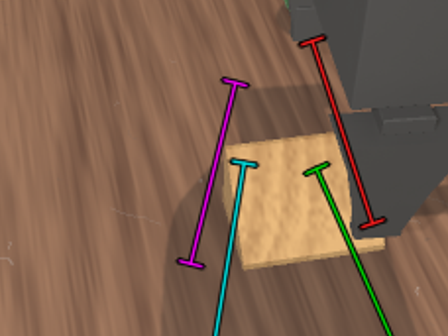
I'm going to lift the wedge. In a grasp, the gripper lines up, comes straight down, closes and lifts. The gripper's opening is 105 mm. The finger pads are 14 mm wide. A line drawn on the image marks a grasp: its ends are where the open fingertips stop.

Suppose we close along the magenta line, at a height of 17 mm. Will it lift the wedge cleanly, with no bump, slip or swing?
No
